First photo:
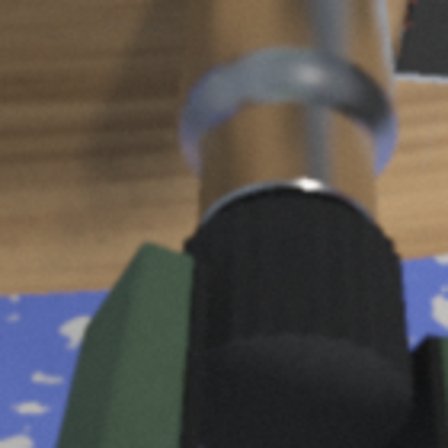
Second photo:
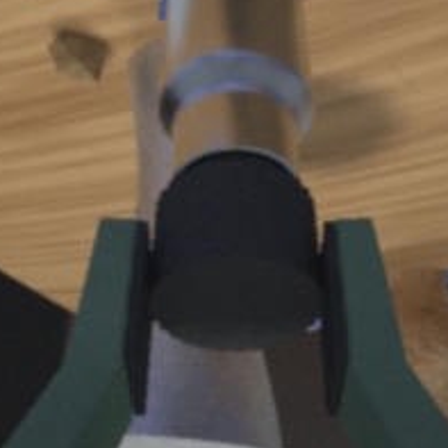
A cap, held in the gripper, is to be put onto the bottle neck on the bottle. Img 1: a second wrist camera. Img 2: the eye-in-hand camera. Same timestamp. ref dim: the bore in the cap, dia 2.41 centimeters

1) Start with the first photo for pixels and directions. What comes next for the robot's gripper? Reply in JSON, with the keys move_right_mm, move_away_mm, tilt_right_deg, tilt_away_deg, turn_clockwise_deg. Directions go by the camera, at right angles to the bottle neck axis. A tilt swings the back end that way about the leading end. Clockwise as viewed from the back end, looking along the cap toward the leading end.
{"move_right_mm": -0.1, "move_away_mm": 0.2, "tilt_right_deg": 0, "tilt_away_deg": 0, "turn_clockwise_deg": 0}
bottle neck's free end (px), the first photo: (288, 247)
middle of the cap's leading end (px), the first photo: (288, 274)
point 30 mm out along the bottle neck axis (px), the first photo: (288, 443)
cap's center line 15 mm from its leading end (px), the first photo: (288, 369)
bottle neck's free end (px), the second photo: (235, 192)
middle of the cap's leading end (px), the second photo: (235, 213)
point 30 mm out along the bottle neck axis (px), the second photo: (235, 331)
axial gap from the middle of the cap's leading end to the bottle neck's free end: 4.9 mm
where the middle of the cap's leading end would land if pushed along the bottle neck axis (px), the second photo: (235, 193)
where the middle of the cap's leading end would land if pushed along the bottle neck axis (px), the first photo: (288, 245)
